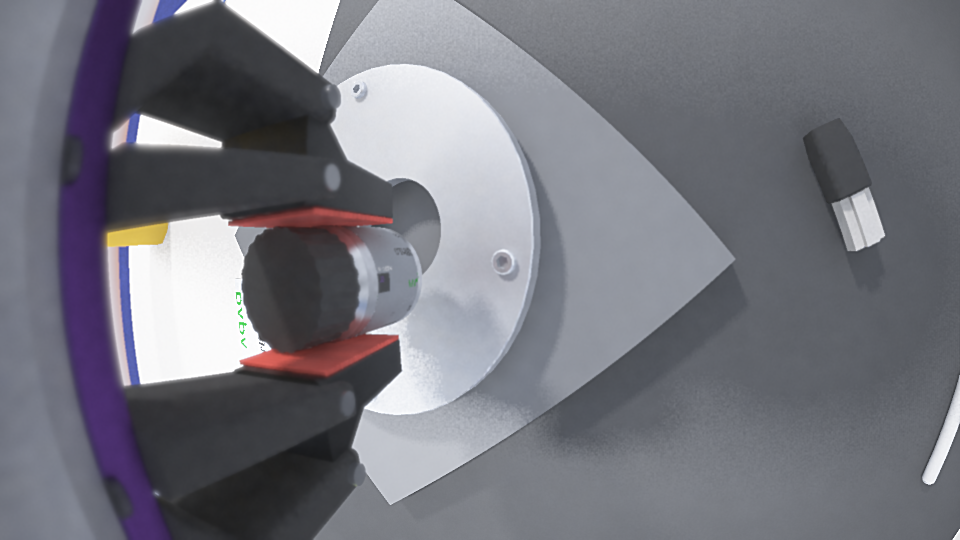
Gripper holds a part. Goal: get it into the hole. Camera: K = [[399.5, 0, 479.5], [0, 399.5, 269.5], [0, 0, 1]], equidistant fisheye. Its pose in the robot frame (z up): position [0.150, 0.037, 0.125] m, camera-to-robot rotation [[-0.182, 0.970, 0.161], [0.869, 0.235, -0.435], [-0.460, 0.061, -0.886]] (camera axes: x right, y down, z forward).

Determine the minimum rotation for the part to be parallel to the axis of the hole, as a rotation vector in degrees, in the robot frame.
[7, 2, 0]
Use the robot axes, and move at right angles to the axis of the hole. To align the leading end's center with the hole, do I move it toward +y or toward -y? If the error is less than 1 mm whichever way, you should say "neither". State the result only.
-y
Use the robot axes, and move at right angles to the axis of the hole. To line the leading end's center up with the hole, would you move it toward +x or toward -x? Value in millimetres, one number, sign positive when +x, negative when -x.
-11.9
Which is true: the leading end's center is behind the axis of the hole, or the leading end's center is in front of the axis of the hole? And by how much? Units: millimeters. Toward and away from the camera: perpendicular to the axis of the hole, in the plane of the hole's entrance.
In front, 6.0 mm
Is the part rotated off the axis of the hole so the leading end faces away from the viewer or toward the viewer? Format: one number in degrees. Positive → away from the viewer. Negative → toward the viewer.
7
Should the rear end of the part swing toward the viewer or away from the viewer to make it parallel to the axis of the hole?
Away
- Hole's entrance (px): (396, 230)
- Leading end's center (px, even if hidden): (383, 276)
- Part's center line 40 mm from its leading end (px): (278, 290)
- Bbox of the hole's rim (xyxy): [359, 177, 440, 283]
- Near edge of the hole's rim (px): (441, 227)
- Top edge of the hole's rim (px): (395, 178)
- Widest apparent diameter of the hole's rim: 106 px
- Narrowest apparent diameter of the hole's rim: 81 px
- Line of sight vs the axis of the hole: 39°
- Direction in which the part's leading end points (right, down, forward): [0.34, -0.06, 0.94]
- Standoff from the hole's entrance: 14.1 mm
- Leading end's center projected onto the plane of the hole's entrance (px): (412, 273)
